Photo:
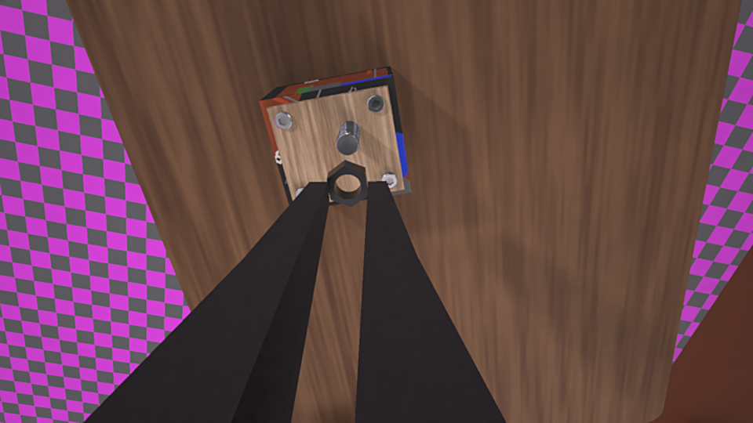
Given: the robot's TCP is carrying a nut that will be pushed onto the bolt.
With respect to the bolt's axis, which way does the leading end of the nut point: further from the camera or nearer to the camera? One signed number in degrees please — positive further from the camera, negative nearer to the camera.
0

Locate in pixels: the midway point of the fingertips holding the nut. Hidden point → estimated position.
[348, 191]

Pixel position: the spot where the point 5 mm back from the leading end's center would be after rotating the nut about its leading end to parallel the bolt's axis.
[347, 185]

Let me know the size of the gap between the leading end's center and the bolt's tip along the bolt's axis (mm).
5.9

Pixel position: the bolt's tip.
[347, 144]

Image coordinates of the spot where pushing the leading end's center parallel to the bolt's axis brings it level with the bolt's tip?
[349, 173]

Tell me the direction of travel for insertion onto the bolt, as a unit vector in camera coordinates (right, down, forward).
[-0.01, -0.42, 0.91]

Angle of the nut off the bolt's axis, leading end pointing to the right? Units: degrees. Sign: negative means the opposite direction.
0

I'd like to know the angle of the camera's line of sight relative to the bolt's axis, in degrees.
16

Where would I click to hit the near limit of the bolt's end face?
[348, 134]

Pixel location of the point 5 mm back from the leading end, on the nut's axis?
[347, 185]

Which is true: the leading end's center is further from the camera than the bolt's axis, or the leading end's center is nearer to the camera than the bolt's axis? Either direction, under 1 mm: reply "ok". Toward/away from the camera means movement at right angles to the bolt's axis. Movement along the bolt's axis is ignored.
Further

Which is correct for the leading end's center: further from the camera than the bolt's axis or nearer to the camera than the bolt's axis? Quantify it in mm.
10.4 mm further

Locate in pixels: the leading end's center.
[348, 179]
